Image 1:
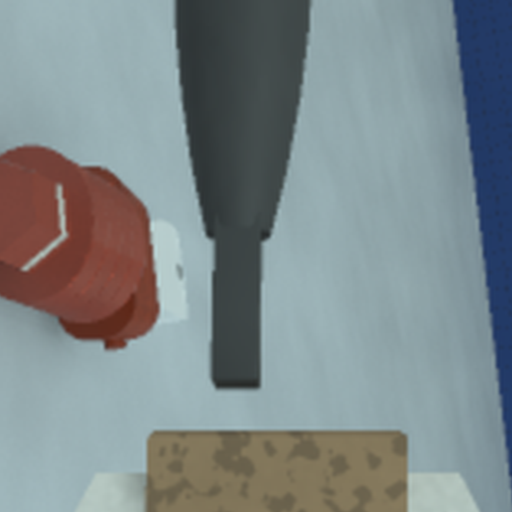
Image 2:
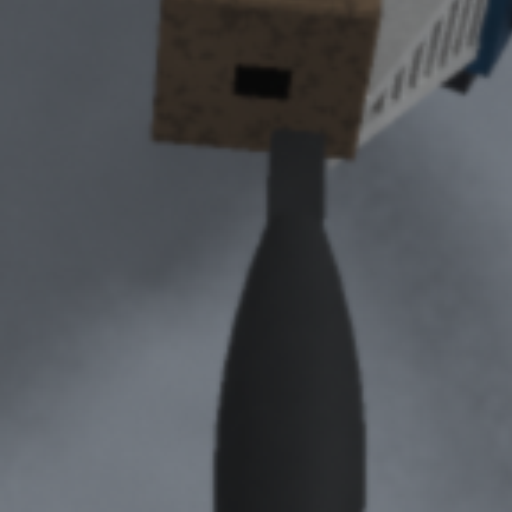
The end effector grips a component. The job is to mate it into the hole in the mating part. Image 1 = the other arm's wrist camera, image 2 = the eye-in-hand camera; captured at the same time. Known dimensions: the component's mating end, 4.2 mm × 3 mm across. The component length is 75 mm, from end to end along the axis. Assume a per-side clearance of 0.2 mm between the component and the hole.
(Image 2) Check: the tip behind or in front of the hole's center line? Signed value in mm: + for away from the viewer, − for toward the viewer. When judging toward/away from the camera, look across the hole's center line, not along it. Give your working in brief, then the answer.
Image 2: tip at x=296, y=143, hole at x=262, y=82
Image 1: tip at x=235, y=385, hole at x=281, y=447
Let g be the gap along the axis, d the offset away from image 2's camera, and s the offset to the right in image 2
s ≈ 2.9 mm
In image 2 it looks 4.7 mm out along the axis: 0.65 g + 0.76 d - 0.01 s = 4.7
In image 1 it looks 4.0 mm out along the axis: 0.99 g + 0.01 d + 0.13 s = 4.0
Solving: g = 3.6 mm, d = 3.1 mm
So: 3.1
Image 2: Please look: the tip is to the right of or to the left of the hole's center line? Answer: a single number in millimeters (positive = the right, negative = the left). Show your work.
Tip at x=296, y=143, hole at x=262, y=82
Gap along the axis ≈ 3.6 mm
Pushed straight in, it lands at x=297, y=113
Its miss has a component of 35.5 px to the right
Scale that way ≈ 12.39 px/mm
Offset = 35.5 / 12.39 = 2.9 mm
So: 2.9
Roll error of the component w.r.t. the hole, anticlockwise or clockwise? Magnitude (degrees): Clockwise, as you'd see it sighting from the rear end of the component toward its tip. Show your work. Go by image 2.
Across its tip, its midline runs from x=270, y=140 to x=322, y=145
Matched to the hole, that would run from x=270, y=141 to x=322, y=145
So it's rolled about 0°
So: 0 deg
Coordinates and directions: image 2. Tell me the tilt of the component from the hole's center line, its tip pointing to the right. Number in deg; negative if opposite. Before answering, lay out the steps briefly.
Tip at x=296, y=143
30 mm back along its center line: x=290, y=435
If it were straight, that would be at x=290, y=435
The difference has a component of 0.0 px to the left
At about 14.37 px/mm, that's 0.0 / 14.37 = 0.0 mm
Its rear end leans asin(0.0 / 30) = 0° that way
So: 0
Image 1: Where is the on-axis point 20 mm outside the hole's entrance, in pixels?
x=284, y=158
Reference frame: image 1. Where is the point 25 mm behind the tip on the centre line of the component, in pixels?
x=242, y=27
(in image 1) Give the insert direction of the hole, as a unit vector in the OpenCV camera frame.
[0.00, 0.95, -0.32]
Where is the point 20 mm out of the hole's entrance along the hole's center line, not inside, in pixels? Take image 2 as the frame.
x=255, y=262
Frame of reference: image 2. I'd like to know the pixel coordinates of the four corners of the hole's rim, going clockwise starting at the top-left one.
x=235, y=63, x=293, y=69, x=288, y=100, x=232, y=95
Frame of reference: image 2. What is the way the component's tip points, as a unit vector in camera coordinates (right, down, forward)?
[0.00, -0.76, 0.65]
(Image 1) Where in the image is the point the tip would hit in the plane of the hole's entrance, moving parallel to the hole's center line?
x=234, y=441
